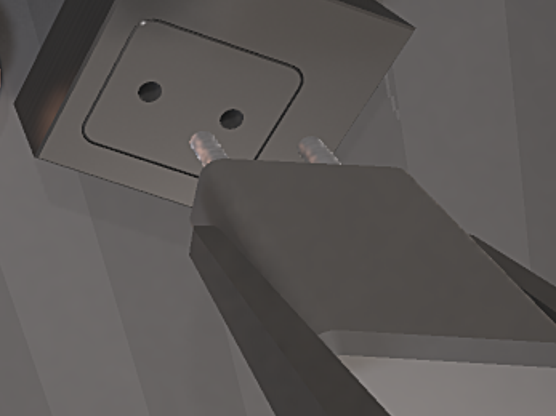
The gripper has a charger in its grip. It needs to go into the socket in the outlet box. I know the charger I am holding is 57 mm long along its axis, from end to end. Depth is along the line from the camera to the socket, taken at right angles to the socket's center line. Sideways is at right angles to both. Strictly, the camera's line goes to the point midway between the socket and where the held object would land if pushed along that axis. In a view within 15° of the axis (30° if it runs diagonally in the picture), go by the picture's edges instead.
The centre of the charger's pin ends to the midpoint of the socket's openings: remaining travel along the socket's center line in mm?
25 mm
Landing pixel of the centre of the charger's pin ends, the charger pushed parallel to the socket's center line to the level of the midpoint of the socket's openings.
(201, 78)
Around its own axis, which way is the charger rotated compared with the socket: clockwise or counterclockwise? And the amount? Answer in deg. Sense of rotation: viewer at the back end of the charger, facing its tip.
18° counterclockwise
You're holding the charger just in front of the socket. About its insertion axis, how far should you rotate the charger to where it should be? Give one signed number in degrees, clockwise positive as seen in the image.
+18°
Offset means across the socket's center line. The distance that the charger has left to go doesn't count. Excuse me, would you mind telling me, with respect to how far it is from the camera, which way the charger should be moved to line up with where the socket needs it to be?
Farther from the camera
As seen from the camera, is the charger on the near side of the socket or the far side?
near
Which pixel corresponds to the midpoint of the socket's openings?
(190, 105)
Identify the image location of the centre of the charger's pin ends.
(254, 142)
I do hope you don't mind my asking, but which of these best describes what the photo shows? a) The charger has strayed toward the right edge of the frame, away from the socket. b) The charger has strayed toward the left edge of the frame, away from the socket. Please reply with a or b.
a
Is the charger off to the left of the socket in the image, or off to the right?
It's off to the right.
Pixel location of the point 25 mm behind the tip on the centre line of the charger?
(319, 229)
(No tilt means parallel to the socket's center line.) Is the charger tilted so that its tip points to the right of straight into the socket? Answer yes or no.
yes
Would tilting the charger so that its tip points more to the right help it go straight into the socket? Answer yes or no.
no
